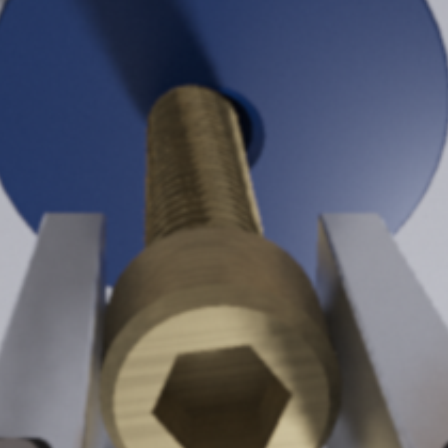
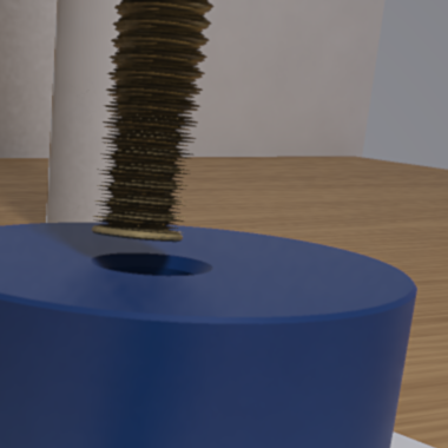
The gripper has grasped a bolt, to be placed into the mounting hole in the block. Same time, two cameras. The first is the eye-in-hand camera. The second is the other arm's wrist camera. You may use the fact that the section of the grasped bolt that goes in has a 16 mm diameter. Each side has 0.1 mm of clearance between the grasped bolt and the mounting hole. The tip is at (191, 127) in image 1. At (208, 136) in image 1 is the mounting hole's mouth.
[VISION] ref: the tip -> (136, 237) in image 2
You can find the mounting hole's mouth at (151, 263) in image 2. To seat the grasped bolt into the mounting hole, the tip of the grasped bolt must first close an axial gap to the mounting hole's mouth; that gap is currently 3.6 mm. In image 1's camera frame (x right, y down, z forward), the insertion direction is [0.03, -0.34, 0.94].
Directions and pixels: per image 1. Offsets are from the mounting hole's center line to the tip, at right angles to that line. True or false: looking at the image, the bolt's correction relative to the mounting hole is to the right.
True

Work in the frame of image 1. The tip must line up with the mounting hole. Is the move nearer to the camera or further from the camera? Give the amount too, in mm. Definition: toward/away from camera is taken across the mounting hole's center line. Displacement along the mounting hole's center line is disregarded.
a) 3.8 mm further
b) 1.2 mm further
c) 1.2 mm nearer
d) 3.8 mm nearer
a

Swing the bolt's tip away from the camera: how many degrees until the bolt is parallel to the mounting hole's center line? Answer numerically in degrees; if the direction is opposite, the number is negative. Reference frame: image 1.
-6

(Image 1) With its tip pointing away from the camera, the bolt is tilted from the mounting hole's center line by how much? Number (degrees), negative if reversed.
6

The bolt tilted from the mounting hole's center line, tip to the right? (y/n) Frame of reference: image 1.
No
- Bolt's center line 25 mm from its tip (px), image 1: (197, 184)
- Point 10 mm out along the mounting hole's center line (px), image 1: (209, 163)
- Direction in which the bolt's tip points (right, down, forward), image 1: [0.00, -0.23, 0.97]
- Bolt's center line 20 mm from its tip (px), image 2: (151, 114)
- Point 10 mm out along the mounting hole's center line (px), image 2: (156, 202)
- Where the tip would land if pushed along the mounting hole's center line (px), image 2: (134, 258)
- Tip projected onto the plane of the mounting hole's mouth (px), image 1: (191, 117)
